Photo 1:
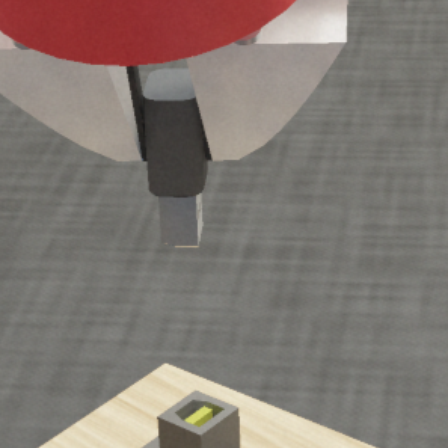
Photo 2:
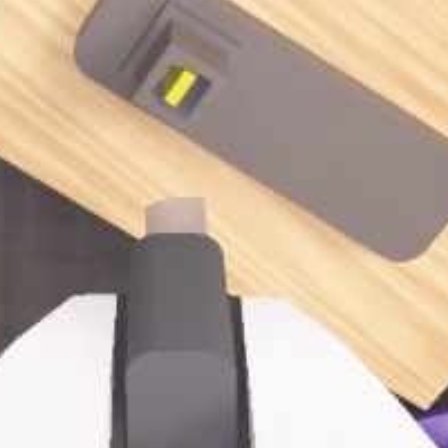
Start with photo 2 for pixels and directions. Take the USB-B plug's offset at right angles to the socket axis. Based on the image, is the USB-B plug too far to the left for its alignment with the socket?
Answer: Yes

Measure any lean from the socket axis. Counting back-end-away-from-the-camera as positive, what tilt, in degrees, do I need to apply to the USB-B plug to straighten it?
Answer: -2 degrees

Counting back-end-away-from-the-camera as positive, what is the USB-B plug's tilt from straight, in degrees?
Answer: 2 degrees

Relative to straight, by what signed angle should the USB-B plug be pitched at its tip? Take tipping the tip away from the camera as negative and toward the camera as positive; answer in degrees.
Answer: -2°

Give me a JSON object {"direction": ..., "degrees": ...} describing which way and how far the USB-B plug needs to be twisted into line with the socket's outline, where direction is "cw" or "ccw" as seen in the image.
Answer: {"direction": "cw", "degrees": 34}

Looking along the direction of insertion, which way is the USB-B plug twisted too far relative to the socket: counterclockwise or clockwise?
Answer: counterclockwise

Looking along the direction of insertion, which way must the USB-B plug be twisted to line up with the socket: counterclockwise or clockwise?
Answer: clockwise

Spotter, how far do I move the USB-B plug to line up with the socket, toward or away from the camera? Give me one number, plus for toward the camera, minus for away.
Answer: +1 mm
